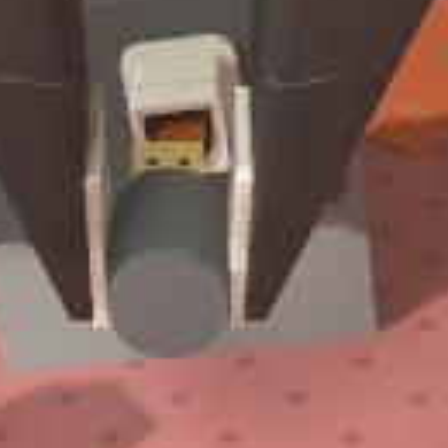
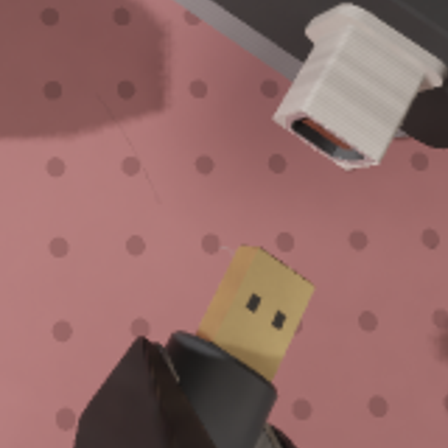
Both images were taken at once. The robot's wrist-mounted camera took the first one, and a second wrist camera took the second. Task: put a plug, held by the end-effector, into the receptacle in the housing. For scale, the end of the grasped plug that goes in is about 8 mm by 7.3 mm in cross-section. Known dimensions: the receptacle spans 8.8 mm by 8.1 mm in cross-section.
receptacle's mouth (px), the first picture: (180, 139)
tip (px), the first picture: (168, 168)
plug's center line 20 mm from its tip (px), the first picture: (168, 253)
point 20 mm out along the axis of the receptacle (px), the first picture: (176, 220)
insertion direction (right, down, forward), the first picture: [0.03, -0.55, 0.83]
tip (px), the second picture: (271, 263)
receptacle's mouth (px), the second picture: (324, 140)
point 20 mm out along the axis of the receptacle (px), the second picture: (246, 279)
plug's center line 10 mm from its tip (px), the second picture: (233, 343)
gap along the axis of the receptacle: 17.8 mm
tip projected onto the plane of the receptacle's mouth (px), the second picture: (342, 135)
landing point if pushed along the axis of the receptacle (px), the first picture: (173, 98)
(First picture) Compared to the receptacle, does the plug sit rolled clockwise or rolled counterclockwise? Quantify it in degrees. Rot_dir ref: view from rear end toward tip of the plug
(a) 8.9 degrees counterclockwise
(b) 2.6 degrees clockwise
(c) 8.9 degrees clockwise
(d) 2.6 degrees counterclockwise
c
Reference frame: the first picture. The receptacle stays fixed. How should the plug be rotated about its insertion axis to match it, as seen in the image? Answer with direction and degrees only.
counterclockwise 8.9 degrees
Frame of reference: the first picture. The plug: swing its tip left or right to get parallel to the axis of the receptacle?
right
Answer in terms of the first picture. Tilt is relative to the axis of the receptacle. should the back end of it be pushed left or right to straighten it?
left
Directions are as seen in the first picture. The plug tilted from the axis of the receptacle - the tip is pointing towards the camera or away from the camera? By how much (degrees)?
3.4 degrees away
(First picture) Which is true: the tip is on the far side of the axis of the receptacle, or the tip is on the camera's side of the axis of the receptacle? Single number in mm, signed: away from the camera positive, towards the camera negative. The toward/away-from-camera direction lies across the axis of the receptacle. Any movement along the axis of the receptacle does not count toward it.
-5.7
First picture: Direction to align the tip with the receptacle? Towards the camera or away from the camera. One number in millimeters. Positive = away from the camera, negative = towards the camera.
5.7
